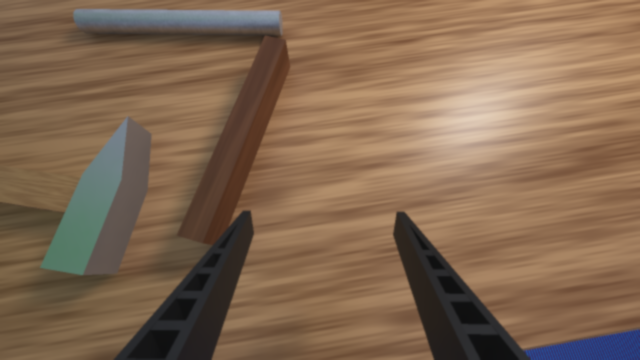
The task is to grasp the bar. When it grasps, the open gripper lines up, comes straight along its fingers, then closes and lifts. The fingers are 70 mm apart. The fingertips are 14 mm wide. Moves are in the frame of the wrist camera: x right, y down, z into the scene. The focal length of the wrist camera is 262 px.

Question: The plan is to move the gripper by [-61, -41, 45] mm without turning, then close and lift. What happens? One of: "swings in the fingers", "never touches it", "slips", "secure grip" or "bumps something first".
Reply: never touches it
